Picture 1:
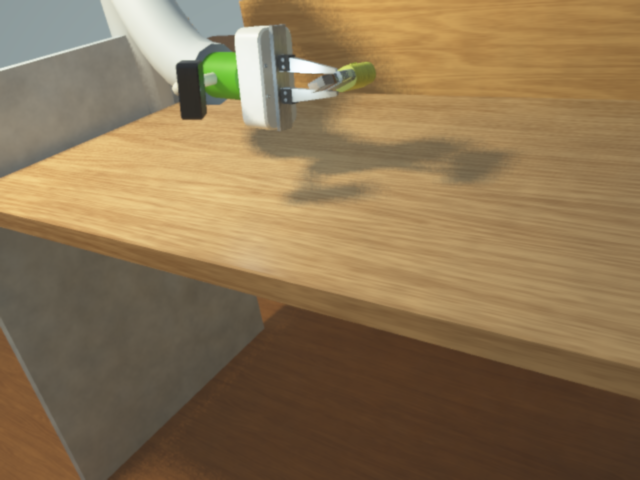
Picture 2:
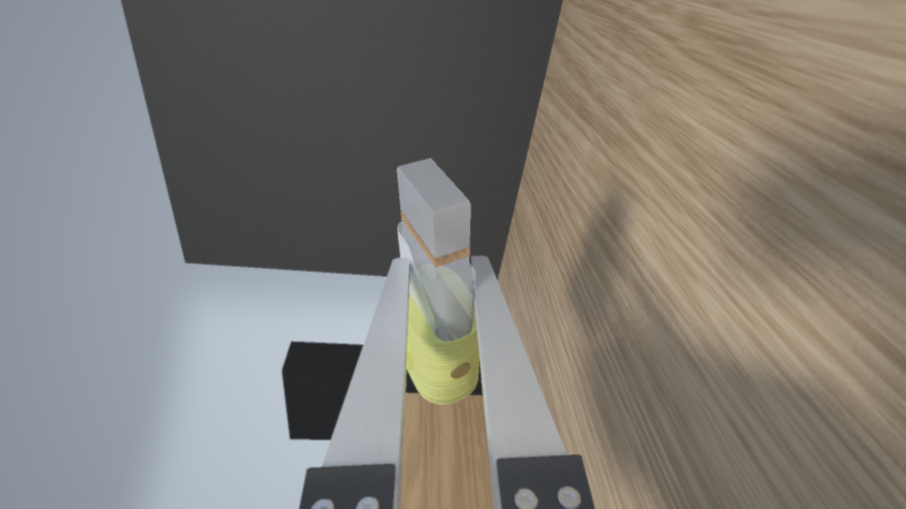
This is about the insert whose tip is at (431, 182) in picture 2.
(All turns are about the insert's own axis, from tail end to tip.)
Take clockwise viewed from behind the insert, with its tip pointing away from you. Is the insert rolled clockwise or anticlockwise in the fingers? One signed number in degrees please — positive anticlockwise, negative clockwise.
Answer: -24.6
